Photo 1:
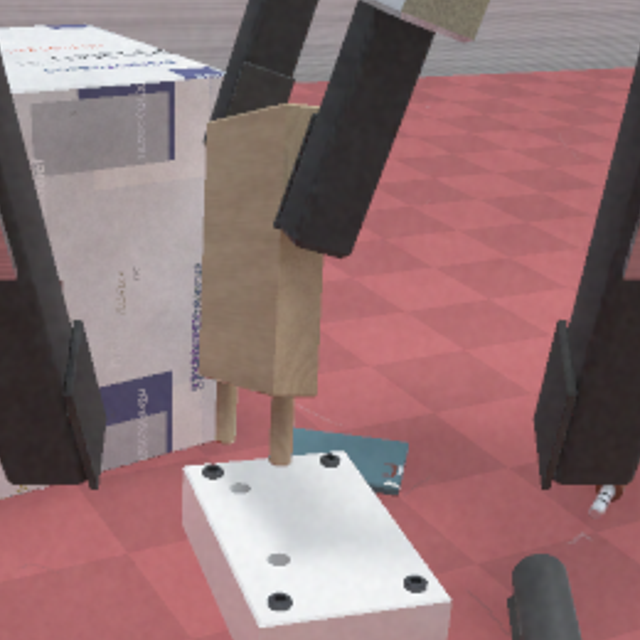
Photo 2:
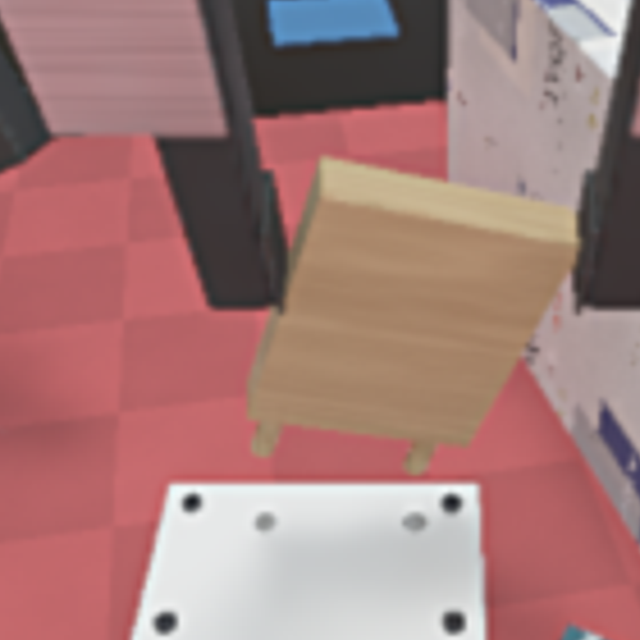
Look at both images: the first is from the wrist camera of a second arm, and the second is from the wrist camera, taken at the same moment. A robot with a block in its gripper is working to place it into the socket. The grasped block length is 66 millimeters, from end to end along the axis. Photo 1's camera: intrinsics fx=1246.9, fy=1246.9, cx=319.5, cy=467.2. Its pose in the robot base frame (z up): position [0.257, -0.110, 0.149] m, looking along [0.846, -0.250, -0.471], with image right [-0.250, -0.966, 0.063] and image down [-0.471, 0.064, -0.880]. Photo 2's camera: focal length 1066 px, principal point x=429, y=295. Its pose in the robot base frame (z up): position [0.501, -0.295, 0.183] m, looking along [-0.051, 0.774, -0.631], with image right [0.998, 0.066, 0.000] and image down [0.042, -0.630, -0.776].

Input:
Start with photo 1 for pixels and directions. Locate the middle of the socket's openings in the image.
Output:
x=258, y=522
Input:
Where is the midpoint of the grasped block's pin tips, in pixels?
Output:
x=251, y=453
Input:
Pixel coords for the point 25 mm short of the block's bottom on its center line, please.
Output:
x=256, y=329
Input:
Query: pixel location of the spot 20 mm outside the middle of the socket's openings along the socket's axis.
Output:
x=262, y=436
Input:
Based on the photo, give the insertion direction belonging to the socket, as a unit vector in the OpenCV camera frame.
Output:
[-0.06, 0.88, 0.47]
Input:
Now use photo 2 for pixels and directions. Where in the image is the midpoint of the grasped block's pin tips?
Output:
x=339, y=458
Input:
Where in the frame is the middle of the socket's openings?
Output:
x=340, y=521
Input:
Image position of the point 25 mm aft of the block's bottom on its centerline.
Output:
x=376, y=375
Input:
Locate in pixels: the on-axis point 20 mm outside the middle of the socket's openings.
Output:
x=334, y=452
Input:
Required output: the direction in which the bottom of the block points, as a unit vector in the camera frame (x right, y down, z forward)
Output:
[-0.31, 0.68, 0.67]
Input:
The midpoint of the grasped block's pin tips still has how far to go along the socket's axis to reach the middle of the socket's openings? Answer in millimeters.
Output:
16.2 mm
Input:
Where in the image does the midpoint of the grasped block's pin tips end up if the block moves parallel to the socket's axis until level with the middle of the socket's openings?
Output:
x=343, y=513
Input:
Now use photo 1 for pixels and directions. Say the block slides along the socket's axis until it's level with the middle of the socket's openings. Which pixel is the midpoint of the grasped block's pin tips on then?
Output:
x=248, y=522
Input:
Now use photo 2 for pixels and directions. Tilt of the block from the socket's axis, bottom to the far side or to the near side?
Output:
Far side
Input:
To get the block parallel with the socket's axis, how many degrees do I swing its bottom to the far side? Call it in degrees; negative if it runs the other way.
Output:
-7.9
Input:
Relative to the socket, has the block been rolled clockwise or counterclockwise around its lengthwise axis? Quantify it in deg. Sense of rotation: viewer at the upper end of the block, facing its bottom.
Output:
Counterclockwise, 5.9 deg
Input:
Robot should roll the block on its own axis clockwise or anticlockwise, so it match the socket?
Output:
clockwise
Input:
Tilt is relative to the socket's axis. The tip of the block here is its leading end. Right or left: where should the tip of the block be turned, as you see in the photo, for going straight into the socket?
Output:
right
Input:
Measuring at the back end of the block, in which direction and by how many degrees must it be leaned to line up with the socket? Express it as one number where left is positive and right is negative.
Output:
+17.5°
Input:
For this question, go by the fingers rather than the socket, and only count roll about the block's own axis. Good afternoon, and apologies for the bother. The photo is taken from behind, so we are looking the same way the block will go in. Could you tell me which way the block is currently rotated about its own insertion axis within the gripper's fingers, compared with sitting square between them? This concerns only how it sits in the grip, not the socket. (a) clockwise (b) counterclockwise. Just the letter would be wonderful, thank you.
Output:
b
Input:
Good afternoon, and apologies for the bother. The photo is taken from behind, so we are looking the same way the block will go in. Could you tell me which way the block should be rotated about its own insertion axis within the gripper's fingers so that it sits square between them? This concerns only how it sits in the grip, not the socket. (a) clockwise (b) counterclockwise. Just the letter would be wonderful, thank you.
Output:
a
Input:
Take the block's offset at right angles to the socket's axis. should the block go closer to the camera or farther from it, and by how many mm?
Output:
closer to the camera, 2.0 mm
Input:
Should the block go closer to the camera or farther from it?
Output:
Closer
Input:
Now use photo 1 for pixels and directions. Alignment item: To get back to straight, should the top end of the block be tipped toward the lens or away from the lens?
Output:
The top end should be tipped 19.1° toward the lens.
